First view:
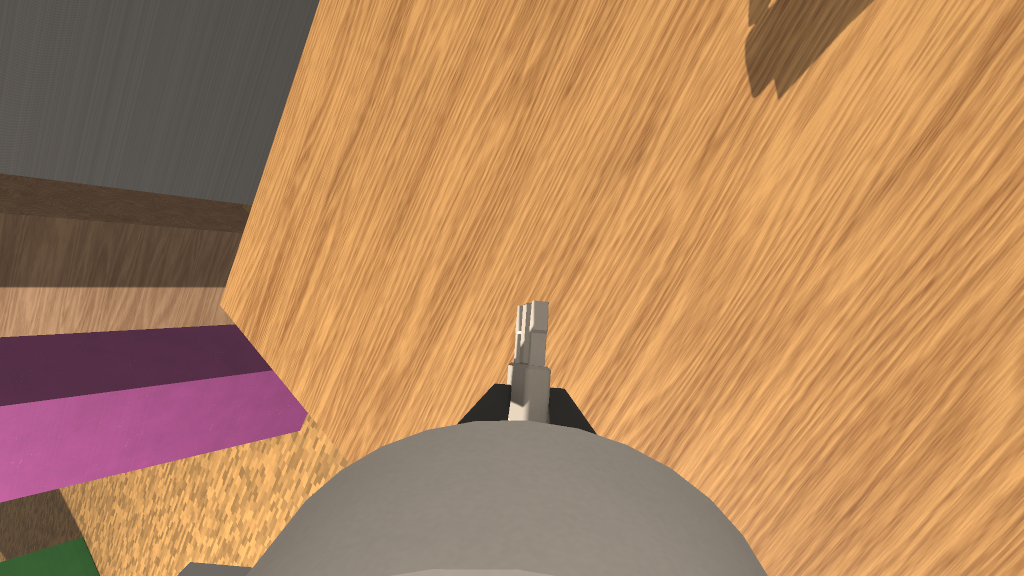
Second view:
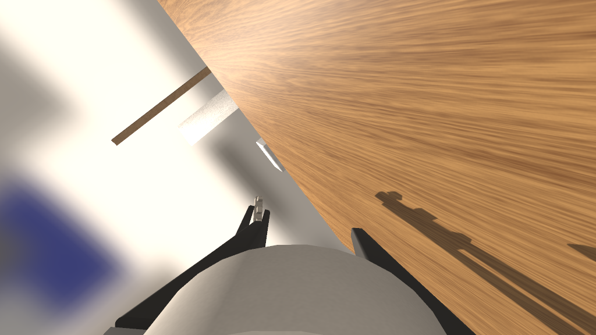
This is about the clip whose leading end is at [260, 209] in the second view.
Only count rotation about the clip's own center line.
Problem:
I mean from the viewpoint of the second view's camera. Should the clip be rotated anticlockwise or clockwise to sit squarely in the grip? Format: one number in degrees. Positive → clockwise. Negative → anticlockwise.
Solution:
13
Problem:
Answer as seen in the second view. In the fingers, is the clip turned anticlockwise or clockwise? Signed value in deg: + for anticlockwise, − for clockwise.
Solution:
13
